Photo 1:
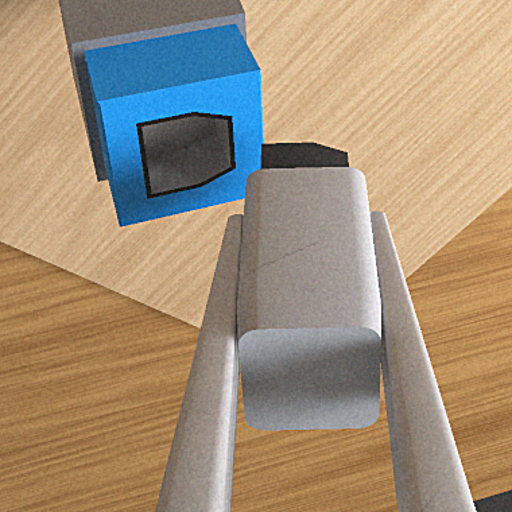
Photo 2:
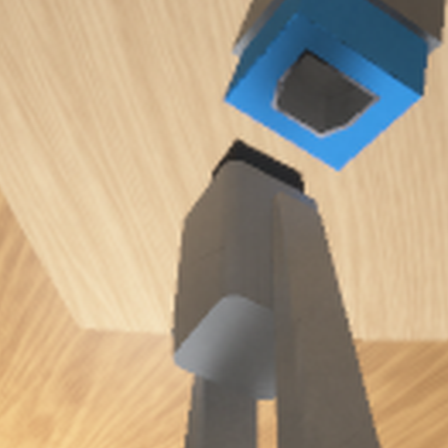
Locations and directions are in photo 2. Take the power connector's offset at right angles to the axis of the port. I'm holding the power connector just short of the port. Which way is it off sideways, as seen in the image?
Left.
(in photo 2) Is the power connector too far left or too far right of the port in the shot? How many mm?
Left, 8.1 mm
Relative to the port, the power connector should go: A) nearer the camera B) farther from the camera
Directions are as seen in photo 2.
A
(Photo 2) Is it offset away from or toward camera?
Away
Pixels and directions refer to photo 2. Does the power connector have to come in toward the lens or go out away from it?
in
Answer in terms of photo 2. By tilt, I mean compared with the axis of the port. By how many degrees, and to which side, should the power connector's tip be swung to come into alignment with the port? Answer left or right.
11.1 degrees, right
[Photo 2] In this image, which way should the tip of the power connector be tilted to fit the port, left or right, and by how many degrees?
Right, 11.1 degrees
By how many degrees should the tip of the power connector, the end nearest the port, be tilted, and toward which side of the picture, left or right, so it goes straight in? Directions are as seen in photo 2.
11.1° to the right
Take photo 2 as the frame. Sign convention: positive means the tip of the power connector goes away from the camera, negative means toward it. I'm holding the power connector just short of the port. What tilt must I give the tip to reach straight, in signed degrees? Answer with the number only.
-15.2
